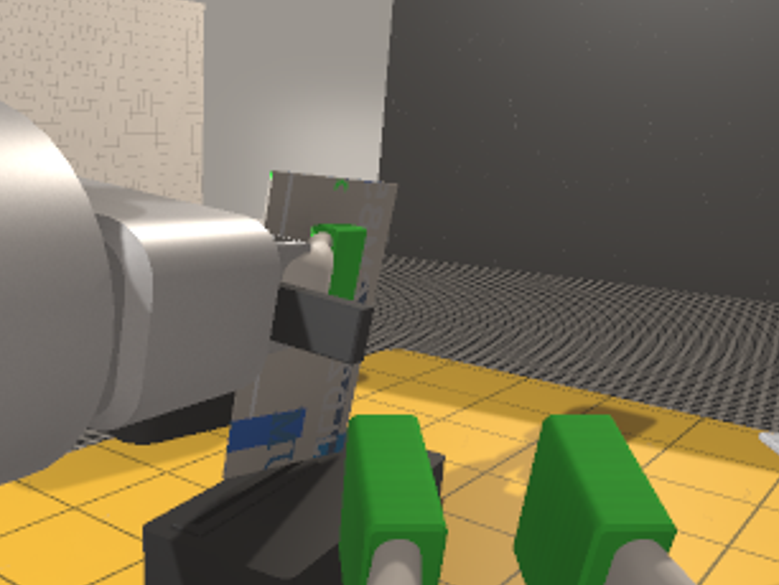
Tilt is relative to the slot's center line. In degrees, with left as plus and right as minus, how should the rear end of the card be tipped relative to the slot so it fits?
+7°
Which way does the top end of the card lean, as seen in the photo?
Right
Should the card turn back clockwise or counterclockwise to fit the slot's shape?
counterclockwise
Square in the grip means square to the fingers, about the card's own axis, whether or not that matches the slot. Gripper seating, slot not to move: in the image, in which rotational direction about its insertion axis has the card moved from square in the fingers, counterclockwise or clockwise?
Clockwise
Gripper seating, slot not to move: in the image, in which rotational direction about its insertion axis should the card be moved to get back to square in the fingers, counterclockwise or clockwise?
Counterclockwise
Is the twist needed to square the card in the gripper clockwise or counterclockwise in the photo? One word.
counterclockwise
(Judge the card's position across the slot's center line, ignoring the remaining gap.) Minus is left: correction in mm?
-10 mm
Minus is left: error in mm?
10 mm
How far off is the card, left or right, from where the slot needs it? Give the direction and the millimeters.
10 mm right
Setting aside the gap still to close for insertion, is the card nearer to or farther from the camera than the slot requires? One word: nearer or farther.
farther
